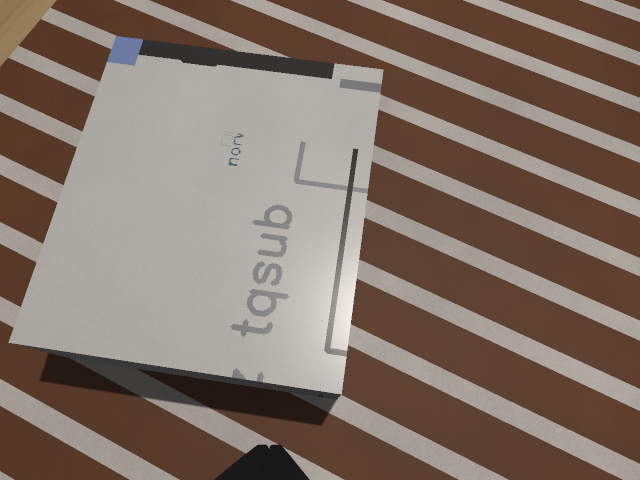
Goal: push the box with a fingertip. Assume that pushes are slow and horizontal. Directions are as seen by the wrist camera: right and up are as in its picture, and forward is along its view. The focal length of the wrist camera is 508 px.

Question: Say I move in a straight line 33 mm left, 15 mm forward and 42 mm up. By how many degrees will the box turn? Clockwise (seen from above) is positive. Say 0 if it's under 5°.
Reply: 20
